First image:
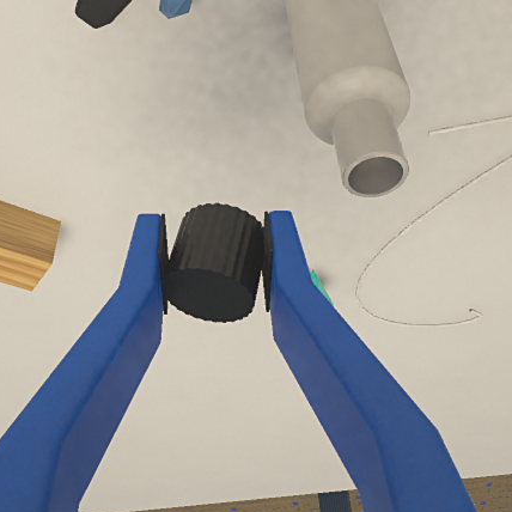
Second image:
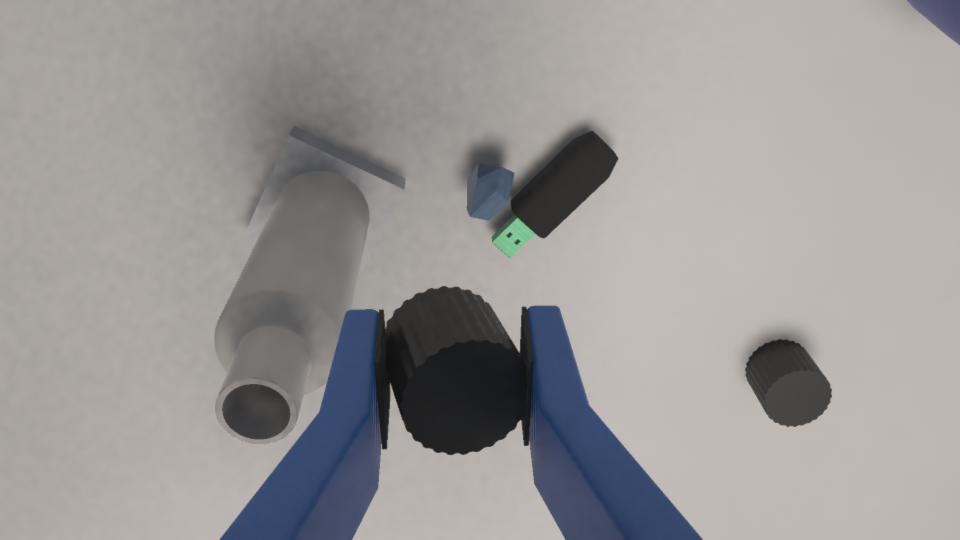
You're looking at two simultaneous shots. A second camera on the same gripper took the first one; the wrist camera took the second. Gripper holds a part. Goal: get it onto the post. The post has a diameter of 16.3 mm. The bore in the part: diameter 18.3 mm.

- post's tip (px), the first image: (375, 176)
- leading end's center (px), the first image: (224, 232)
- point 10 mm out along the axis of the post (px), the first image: (383, 207)
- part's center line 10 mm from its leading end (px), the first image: (216, 263)
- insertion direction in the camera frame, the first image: [-0.03, -0.73, 0.68]
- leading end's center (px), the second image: (440, 340)
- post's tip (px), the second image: (256, 412)
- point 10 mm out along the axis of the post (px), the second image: (245, 443)
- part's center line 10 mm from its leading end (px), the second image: (453, 368)
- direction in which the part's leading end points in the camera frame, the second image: [-0.26, -0.42, 0.87]
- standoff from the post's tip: 3 mm
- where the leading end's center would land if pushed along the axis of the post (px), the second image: (440, 333)
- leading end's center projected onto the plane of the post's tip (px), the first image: (224, 224)

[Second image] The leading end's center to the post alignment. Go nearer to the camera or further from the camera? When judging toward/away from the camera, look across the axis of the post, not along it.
further

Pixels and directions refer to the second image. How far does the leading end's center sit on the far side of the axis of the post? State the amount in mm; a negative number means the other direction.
-25

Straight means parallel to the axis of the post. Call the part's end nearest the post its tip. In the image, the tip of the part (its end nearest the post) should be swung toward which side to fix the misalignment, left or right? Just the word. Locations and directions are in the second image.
right

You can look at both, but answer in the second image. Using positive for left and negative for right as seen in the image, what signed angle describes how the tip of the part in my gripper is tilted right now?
13°

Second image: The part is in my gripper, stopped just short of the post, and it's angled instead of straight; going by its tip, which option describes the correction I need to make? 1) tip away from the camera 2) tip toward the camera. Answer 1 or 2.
2

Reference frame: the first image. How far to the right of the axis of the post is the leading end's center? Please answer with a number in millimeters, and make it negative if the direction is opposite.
-39
